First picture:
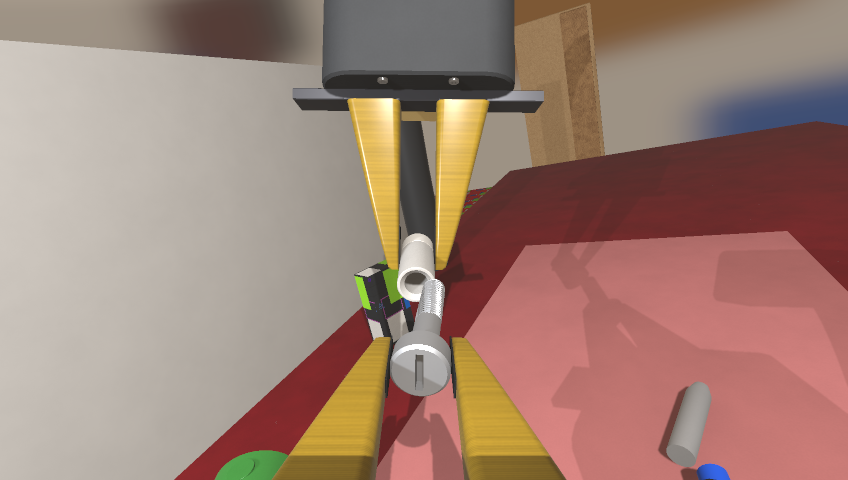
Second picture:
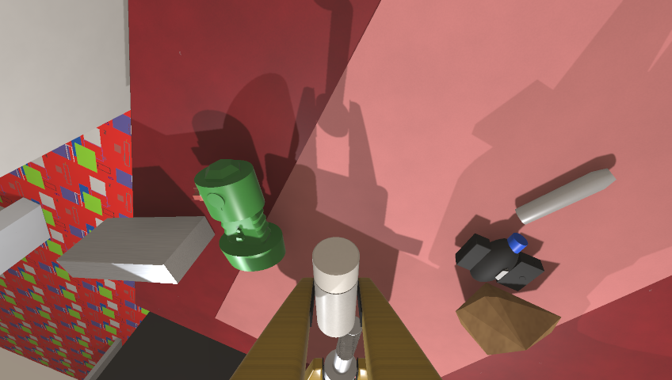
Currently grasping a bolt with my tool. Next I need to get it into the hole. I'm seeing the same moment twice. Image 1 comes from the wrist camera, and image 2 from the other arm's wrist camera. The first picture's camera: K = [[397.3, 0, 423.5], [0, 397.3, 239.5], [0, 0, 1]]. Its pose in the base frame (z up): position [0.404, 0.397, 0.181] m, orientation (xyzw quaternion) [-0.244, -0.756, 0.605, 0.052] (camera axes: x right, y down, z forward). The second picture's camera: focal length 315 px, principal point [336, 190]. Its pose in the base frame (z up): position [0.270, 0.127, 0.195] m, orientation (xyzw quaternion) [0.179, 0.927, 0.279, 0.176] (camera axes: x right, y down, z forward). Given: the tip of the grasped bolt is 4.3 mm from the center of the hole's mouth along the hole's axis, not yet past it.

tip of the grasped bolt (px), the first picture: [433, 288]
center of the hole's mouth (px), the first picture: [416, 285]
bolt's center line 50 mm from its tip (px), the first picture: [421, 358]
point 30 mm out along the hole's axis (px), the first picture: [414, 320]
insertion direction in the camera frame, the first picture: [0.00, -0.33, 0.94]
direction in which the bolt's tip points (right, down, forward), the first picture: [0.10, -0.33, 0.94]
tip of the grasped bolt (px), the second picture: [352, 324]
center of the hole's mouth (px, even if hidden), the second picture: [336, 318]
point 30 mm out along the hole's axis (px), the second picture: [336, 347]
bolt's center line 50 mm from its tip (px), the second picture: [340, 366]
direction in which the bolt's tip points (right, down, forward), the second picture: [0.10, -0.76, -0.64]
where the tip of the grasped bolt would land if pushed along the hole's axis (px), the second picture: [352, 320]
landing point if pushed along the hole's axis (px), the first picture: [433, 284]
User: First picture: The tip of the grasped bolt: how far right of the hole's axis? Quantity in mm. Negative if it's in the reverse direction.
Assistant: +7.8
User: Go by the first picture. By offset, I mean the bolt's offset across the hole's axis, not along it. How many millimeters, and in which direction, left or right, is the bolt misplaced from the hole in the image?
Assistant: 7.8 mm, right
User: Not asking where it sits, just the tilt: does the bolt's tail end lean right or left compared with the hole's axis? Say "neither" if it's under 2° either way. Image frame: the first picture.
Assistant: left
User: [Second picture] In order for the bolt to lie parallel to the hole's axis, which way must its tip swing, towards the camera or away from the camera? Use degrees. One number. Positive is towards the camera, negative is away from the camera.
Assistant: 0
